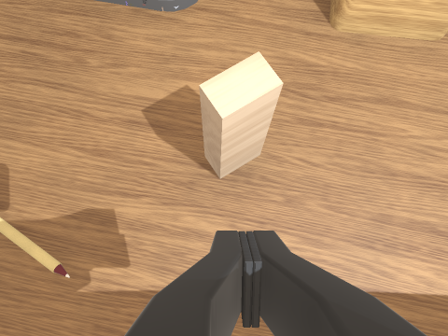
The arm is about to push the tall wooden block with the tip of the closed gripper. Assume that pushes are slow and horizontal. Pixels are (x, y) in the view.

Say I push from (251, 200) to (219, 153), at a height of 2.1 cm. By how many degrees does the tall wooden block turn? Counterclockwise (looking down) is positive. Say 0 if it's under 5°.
-44

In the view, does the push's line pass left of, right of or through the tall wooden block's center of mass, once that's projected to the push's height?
Left of it

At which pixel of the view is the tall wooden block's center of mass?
(235, 127)

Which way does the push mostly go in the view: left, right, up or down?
up
